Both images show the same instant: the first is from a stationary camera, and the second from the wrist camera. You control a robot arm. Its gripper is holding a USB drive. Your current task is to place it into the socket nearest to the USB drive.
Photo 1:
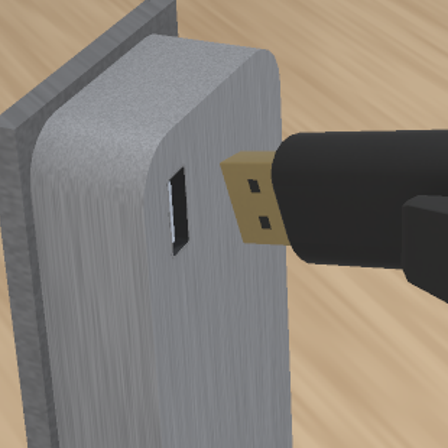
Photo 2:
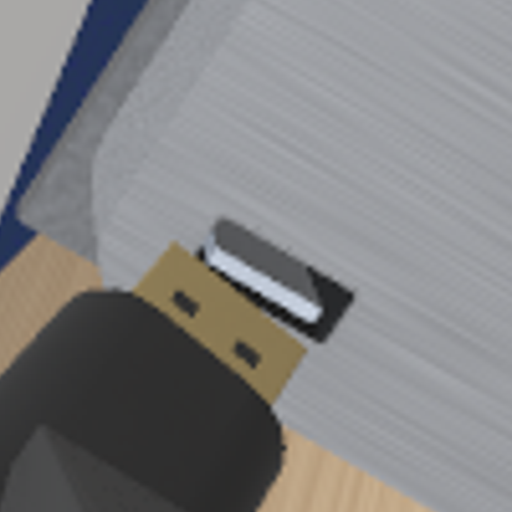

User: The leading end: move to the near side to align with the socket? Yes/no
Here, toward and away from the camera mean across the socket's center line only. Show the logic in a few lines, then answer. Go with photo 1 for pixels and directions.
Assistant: Photo 1: leading end at (241, 197), socket at (178, 211)
Photo 2: leading end at (224, 313), socket at (272, 280)
Let g be the gap along the axis, d the offset away from photo 1's camera, and s the offset downward in photo 1
s ≈ -3.6 mm
In photo 1 it looks 8.0 mm out along the axis: 0.9 g + 0.43 d = 8.0
In photo 2 it looks -3.9 mm across the axis (right is positive): 0.99 d + 0.14 s = -3.9
Solving: g = 10.5 mm, d = -3.4 mm
=> No
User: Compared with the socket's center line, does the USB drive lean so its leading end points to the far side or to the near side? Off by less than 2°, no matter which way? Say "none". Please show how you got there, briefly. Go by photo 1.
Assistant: If it were straight, the USB drive would be seen about 66° from end-on
It's seen about 43° from end-on
Its tail end leans 66 - 43 = 23° to the near side, so its leading end points to the far side
=> Far side
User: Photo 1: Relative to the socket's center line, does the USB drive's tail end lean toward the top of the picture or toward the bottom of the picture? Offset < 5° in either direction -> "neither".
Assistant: Up
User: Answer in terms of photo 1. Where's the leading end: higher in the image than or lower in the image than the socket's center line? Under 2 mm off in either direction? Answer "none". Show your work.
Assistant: Leading end at (241, 197), socket at (178, 211)
Gap along the axis ≈ 10.5 mm
Pushed straight in, it lands at (173, 184)
Its miss has a component of 25.9 px toward the top of the picture
Scale that way ≈ 7.12 px/mm
Offset = 25.9 / 7.12 = 3.6 mm
=> Higher
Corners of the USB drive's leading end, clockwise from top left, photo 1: (218, 162), (241, 150), (264, 230), (242, 244)
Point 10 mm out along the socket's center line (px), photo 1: (243, 224)
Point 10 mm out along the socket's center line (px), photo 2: (289, 333)
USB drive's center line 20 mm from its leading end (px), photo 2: (122, 453)
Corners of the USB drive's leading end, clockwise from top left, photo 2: (174, 238), (309, 348), (274, 389), (142, 280)
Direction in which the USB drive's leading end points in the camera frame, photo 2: [0.41, -0.26, 0.88]
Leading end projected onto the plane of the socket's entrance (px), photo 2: (210, 259)
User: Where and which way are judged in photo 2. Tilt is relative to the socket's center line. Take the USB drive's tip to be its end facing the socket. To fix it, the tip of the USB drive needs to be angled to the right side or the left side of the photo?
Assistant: It needs to be angled to the left side.
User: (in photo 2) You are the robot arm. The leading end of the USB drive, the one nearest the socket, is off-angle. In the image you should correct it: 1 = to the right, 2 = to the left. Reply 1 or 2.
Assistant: 2
